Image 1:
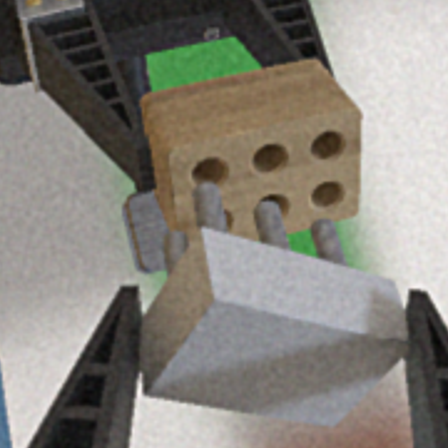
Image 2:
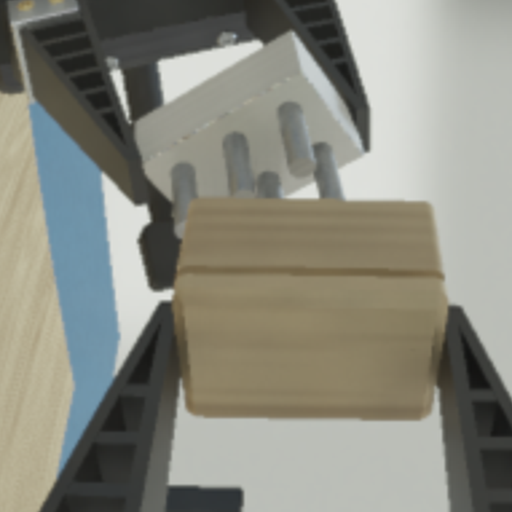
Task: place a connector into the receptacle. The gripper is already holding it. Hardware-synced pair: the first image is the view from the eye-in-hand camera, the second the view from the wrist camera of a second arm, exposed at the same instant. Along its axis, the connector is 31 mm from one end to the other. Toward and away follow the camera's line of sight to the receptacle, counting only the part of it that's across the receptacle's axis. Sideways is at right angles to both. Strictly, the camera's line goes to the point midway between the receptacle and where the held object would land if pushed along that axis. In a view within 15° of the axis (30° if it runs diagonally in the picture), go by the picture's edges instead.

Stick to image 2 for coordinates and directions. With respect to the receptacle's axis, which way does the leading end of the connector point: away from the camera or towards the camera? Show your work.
Leading end at (261, 219)
30 mm back along its center line: (244, 118)
If it were straight, that would be at (269, 132)
The difference has a component of 14.1 px towards the camera
At about 4.17 px/mm, that's 14.1 / 4.17 = 3.4 mm
Its back end leans asin(3.4 / 30) = 7° that way, so its leading end points away from the camera
=> Away

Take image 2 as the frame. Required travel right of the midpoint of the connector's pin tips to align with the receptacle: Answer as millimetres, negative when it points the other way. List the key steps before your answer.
Leading end at (261, 219), receptacle at (310, 263)
Gap along the axis ≈ 14.4 mm
Pushed straight in, it lands at (257, 270)
Its miss has a component of 53.3 px left
Scale that way ≈ 5.98 px/mm
Offset = 53.3 / 5.98 = 8.9 mm
=> 8.9

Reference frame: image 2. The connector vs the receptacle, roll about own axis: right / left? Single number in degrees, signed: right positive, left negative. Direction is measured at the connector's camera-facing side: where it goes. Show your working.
Across its leading end, its midline runs from (199, 252) to (327, 184)
Matched to the receptacle, that would run from (186, 226) to (336, 212)
So it's rolled about 31° left
=> -31

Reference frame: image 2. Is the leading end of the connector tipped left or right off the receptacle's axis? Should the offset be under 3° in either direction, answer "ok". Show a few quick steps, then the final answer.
Leading end at (261, 219)
30 mm back along its center line: (244, 118)
If it were straight, that would be at (269, 132)
The difference has a component of 24.7 px left
At about 4.89 px/mm, that's 24.7 / 4.89 = 5.1 mm
Its back end leans asin(5.1 / 30) = 10° that way, so its leading end points right
=> Right

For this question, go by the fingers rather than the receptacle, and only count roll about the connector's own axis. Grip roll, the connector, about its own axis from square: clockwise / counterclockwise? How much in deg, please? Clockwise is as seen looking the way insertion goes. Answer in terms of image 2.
30° clockwise

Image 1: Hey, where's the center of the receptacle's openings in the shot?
(270, 185)

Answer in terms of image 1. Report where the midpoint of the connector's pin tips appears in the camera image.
(249, 233)

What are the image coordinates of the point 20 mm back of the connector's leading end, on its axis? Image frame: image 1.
(269, 318)

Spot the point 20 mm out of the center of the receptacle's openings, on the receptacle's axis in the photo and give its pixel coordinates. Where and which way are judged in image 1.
(307, 246)

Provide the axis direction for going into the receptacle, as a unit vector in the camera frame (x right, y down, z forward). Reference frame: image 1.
[-0.36, -0.66, 0.66]

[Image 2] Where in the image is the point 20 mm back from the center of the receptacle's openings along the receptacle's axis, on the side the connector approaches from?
(312, 194)

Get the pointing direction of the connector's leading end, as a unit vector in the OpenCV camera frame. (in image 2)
[0.16, 0.74, -0.65]

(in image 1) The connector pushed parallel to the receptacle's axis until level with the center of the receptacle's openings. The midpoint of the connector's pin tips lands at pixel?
(225, 189)

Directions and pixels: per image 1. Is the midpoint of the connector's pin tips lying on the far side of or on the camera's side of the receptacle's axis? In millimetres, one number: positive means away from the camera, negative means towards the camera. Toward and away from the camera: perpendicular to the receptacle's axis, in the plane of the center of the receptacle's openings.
-4.7

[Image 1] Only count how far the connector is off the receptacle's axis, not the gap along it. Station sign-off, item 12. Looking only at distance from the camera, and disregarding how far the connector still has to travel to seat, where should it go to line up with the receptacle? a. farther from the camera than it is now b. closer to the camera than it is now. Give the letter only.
a
